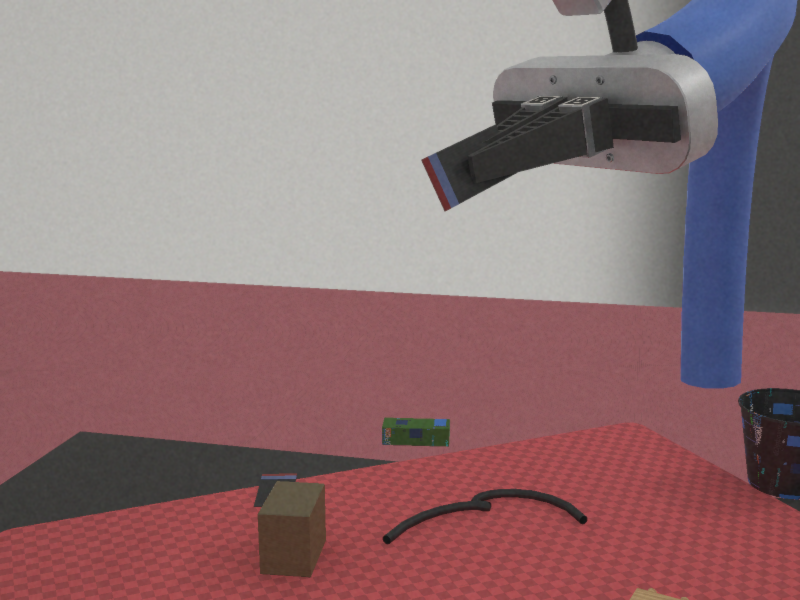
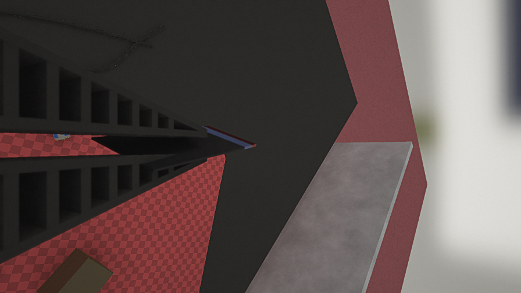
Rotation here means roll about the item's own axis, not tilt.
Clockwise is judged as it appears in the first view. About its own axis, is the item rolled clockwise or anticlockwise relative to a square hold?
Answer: anticlockwise
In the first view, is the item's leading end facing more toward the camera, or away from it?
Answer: toward
